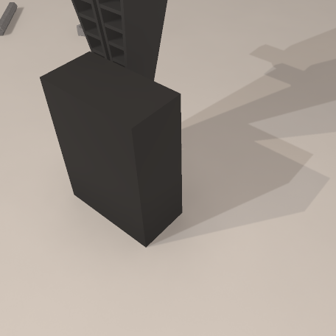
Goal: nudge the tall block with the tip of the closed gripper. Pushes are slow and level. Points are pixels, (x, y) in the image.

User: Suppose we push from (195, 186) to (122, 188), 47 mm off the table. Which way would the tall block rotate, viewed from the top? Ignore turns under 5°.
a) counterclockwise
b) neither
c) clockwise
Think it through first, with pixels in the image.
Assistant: In the image, it goes mostly left.
The center of mass is at (118, 152). Projected to the push's height, it's at (117, 143).
The push's line passes below the center of mass.
Pushing left, below the center of mass, turns it clockwise.
Answer: c
